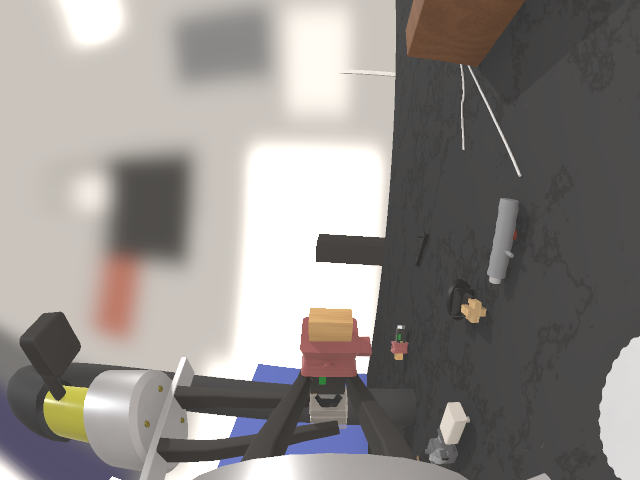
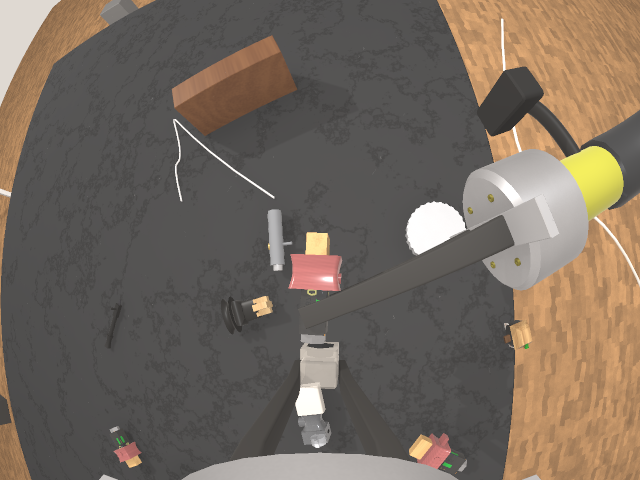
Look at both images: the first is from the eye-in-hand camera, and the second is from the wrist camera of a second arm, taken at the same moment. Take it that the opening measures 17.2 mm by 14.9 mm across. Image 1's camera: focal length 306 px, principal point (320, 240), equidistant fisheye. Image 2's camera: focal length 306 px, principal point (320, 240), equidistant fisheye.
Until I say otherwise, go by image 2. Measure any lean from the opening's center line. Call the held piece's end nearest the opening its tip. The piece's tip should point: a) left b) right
b
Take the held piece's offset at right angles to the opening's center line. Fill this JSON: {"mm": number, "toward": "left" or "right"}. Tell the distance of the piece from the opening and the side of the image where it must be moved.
{"mm": 4.3, "toward": "right"}
